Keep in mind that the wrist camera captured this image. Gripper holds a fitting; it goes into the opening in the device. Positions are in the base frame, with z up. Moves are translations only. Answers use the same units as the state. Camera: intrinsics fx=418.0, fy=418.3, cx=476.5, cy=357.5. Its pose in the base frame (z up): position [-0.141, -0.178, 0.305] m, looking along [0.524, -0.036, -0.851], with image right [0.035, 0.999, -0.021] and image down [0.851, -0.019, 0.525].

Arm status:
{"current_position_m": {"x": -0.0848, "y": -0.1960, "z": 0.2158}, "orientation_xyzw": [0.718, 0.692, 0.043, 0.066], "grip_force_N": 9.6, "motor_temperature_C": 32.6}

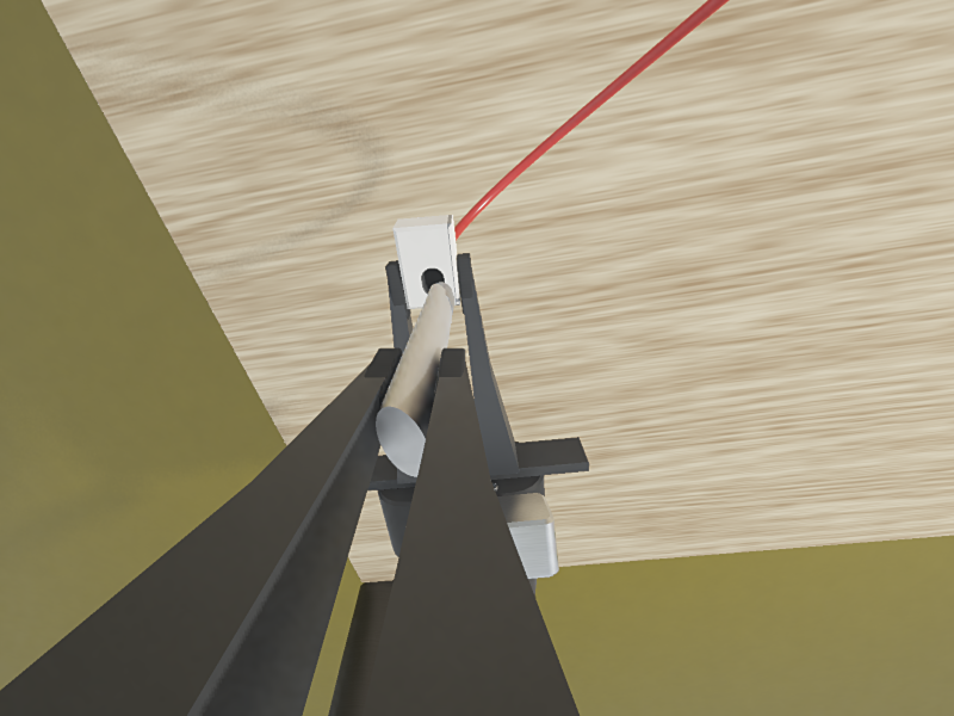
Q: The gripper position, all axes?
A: {"x": -0.0848, "y": -0.1960, "z": 0.2158}
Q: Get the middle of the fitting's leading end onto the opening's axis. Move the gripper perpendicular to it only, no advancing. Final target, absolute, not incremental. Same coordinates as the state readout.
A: {"x": -0.0768, "y": -0.2024, "z": 0.2160}
